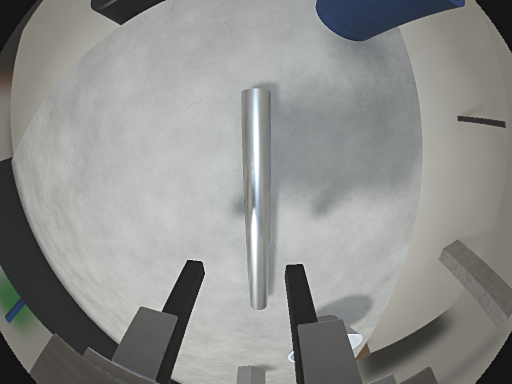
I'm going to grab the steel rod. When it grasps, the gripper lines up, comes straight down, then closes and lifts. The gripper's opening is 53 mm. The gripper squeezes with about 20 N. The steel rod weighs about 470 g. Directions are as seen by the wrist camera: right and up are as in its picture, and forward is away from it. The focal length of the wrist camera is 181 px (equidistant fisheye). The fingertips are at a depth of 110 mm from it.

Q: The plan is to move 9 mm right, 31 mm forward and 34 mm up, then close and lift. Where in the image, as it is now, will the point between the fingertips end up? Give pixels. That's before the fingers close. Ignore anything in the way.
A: (257, 212)

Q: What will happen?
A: It's held firmly, and lifts cleanly.

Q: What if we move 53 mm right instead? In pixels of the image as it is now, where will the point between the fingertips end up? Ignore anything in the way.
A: (322, 266)

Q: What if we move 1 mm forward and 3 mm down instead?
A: (244, 273)

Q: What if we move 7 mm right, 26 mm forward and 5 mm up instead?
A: (255, 250)

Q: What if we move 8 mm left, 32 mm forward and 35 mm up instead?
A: (235, 210)

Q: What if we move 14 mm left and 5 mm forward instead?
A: (224, 265)
